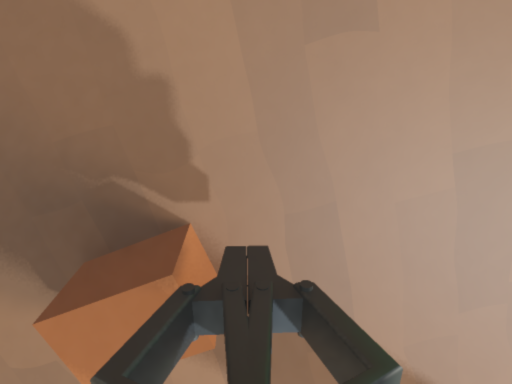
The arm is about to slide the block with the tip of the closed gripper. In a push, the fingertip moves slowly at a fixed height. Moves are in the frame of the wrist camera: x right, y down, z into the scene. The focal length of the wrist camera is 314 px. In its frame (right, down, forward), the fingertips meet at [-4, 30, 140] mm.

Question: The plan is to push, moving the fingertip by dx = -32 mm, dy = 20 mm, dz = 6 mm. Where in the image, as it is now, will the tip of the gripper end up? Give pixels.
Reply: [178, 300]

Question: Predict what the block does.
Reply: It slides along with almost no turn.
